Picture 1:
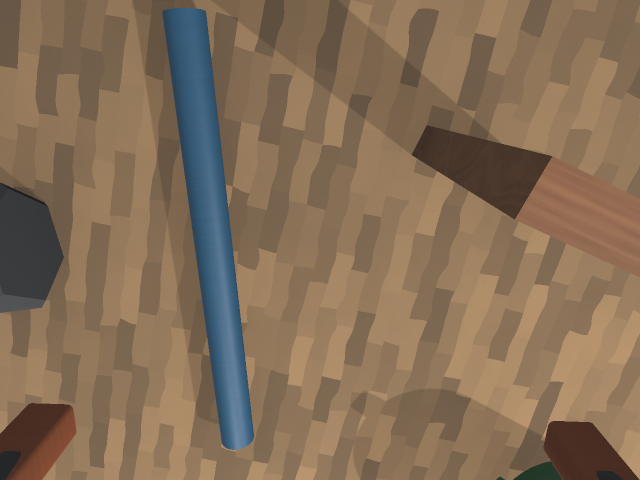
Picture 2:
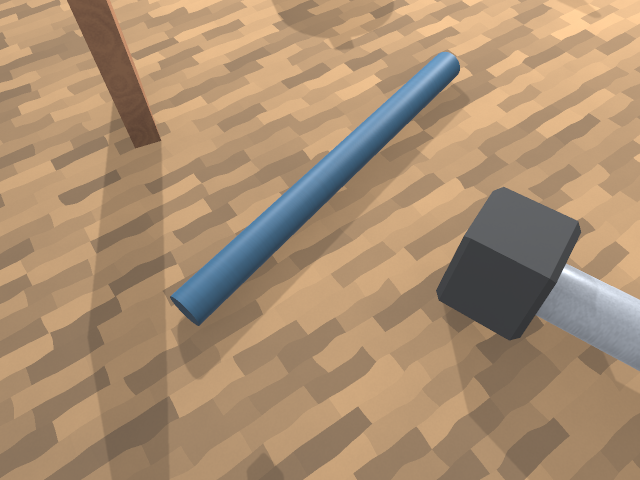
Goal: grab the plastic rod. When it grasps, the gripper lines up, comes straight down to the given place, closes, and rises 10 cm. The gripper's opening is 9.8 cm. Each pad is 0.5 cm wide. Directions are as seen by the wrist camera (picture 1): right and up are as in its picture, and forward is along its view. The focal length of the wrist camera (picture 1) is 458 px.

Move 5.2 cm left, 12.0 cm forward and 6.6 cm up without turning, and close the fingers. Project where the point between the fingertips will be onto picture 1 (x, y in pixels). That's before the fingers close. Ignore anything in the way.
(206, 182)

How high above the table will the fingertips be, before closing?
0.8 cm

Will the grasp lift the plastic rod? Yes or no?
Yes

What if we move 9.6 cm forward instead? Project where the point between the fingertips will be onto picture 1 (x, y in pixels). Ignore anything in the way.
(315, 332)

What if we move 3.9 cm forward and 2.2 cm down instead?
(313, 449)
